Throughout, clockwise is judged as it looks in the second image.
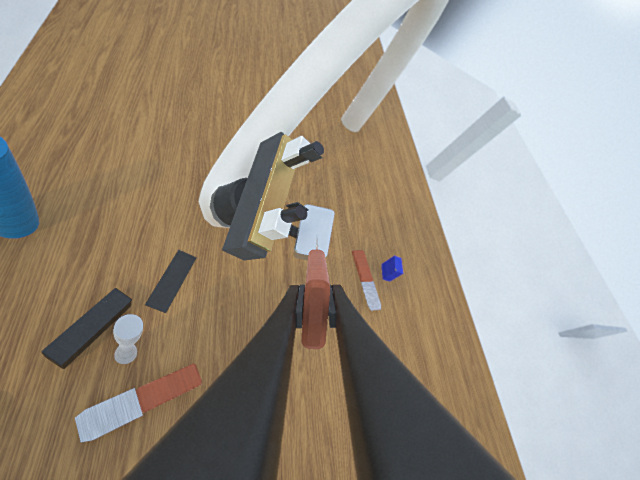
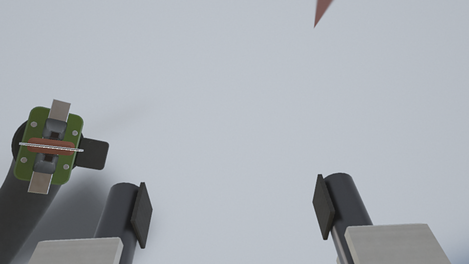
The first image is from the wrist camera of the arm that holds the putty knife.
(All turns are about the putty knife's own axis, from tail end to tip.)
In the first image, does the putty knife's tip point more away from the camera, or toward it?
Away
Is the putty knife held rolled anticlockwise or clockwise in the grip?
Anticlockwise
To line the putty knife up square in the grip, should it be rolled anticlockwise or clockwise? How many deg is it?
5 degrees clockwise
